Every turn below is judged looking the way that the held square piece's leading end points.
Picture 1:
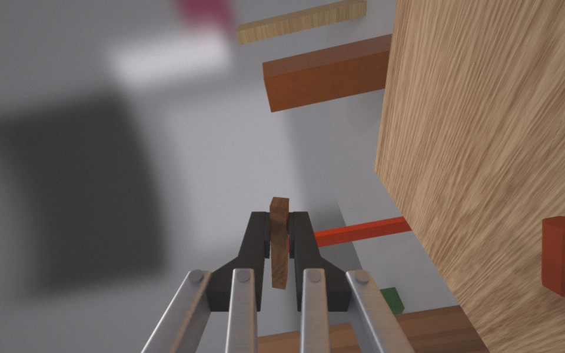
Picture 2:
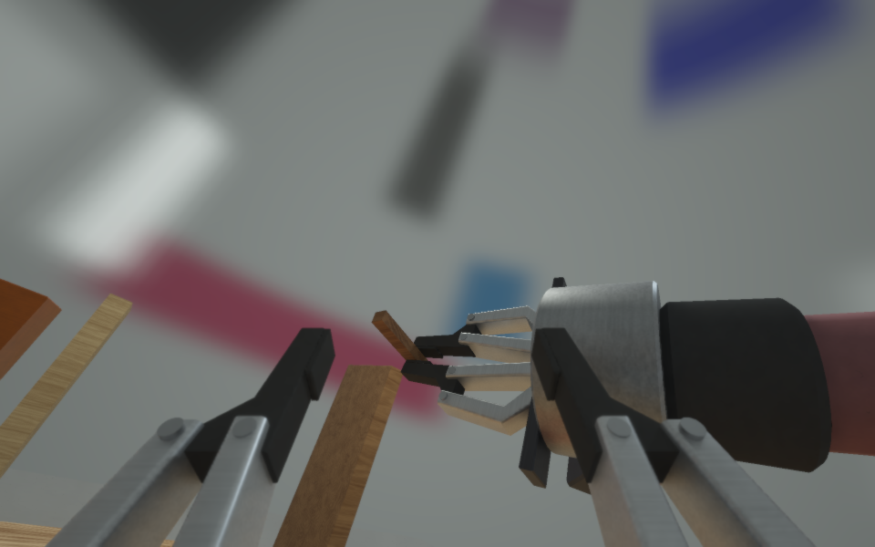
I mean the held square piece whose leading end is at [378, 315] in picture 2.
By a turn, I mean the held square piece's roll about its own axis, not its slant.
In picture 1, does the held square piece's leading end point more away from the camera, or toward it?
away
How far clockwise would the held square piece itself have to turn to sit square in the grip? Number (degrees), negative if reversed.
-10
